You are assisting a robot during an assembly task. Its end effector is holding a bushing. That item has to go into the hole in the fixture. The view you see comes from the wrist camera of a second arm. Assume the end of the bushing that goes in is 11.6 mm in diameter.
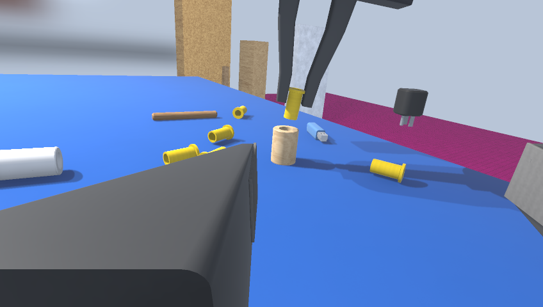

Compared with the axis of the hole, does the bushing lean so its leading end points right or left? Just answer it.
Left

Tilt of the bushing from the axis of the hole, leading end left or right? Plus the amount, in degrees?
Left, 7°
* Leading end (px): (290, 118)
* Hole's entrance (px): (286, 128)
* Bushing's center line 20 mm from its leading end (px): (295, 94)
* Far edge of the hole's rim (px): (286, 126)
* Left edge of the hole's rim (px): (278, 128)
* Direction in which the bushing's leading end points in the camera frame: [-0.19, 0.92, 0.35]
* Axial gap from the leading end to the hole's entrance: 9.6 mm
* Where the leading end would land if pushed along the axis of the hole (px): (289, 128)
